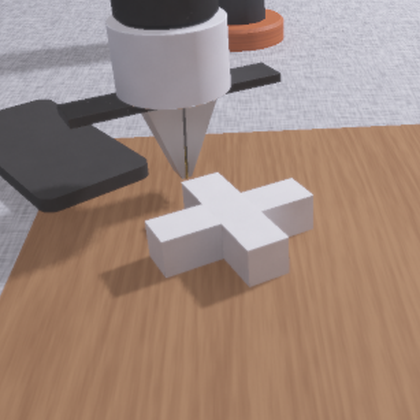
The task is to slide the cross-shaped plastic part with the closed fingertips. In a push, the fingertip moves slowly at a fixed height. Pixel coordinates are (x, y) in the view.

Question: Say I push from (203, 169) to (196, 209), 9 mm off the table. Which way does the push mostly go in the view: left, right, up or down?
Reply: down

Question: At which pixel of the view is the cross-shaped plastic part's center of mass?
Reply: (232, 225)

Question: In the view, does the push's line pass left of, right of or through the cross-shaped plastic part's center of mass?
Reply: Left of it

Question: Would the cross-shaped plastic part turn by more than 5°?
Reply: Yes.
